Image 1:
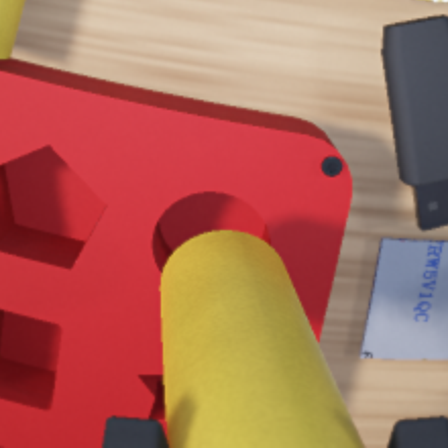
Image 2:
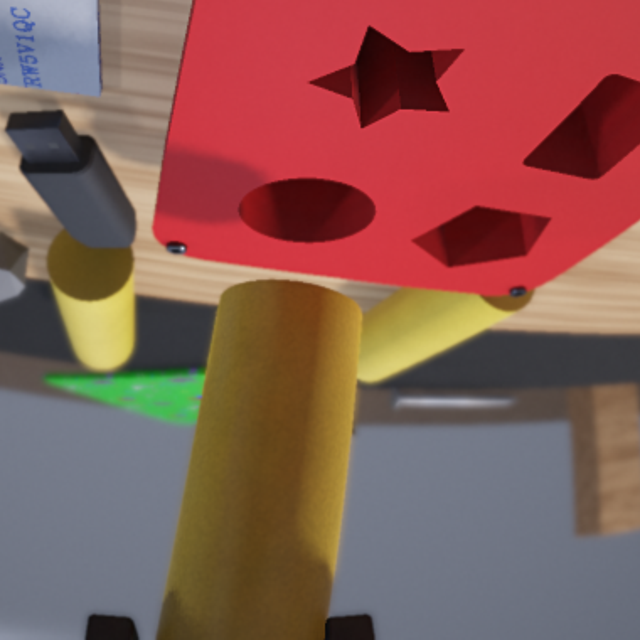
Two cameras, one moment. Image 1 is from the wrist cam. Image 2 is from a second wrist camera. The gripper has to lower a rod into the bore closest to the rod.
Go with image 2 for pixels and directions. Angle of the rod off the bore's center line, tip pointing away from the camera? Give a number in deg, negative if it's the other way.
4
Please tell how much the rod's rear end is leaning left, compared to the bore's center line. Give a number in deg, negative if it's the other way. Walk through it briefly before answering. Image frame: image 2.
Tip at (290, 310)
30 mm back along its center line: (263, 498)
If it were straight, that would be at (280, 501)
The difference has a component of 16.9 px left
At about 7.0 px/mm, that's 16.9 / 7.0 = 2.4 mm
Its rear end leans asin(2.4 / 30) = 5° that way, so its tip points right
=> 5
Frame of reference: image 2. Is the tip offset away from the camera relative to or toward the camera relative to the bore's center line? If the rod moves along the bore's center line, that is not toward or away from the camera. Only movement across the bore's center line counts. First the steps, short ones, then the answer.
Image 2: tip at (290, 310), bore at (307, 213)
Image 1: tip at (224, 286), bore at (211, 246)
Let g be the gap along the axis, d the offset away from image 2's camera, and s the offset to the right in image 2
s ≈ -2.4 mm
In image 2 it looks 15.5 mm out along the axis: 0.88 g + 0.47 d + 0.01 s = 15.5
In image 1 it looks 7.4 mm out along the axis: 0.35 g - 0.93 d + 0.12 s = 7.4
Solving: g = 18.4 mm, d = -1.4 mm
=> Toward
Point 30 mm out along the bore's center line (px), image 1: (209, 307)
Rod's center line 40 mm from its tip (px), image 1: (254, 412)
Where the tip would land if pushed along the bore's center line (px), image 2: (293, 209)
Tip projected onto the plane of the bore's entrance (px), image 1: (223, 252)
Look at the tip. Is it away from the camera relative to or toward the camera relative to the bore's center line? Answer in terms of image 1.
Away
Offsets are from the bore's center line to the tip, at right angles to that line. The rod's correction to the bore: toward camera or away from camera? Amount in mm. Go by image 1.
Toward camera, 1.2 mm.
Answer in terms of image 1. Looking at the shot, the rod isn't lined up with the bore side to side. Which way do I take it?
Left
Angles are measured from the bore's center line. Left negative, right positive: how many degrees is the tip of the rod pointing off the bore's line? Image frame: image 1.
-5°
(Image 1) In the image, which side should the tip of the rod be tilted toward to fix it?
Right
